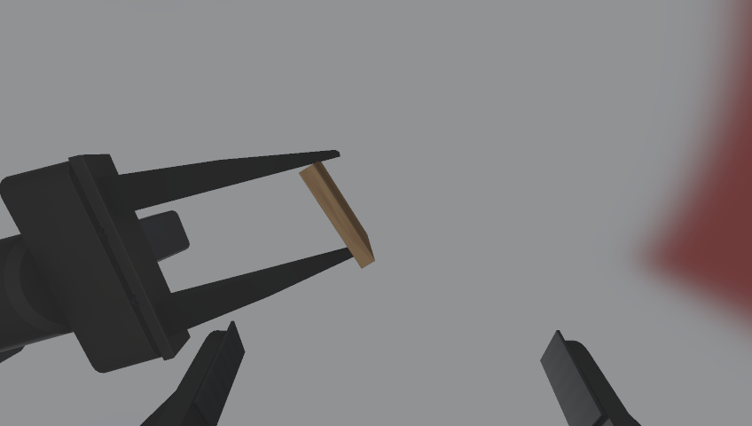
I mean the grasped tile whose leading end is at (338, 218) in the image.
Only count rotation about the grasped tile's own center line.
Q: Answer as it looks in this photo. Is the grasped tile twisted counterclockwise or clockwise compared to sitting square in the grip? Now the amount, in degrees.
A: counterclockwise, 16.7°
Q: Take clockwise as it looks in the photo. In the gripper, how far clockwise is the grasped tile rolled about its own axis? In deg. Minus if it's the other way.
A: -16.7
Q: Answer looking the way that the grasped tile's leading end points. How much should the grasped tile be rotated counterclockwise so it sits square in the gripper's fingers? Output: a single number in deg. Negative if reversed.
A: 16.7
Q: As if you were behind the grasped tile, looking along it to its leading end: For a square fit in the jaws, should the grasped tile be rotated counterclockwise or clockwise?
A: counterclockwise
